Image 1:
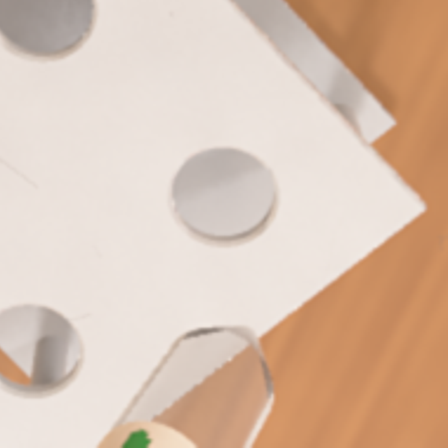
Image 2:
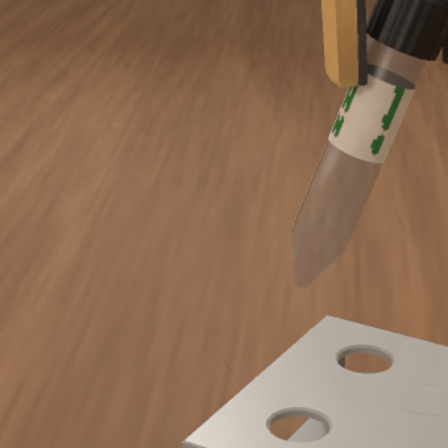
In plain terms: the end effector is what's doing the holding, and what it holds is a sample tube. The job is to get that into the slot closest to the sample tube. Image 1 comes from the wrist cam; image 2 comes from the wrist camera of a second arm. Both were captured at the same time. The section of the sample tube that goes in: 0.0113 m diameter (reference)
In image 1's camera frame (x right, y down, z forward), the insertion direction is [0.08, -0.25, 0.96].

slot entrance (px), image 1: [223, 196]
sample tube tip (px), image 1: [245, 338]
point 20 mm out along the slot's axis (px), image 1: [230, 276]
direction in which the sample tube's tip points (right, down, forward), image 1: [0.39, -0.15, 0.91]
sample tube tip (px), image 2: [300, 284]
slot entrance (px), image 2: [299, 424]
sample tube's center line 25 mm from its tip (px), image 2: [347, 170]
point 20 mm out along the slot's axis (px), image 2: [302, 340]
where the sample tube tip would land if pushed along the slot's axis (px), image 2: [294, 425]
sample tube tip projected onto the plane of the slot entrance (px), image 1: [231, 196]
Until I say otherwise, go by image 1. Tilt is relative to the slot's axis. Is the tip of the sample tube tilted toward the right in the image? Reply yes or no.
yes
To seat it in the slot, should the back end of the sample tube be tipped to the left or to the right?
right
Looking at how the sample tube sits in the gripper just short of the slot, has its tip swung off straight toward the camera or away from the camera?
Its tip has swung 7° away from the camera.
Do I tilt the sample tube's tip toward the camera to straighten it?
Yes.
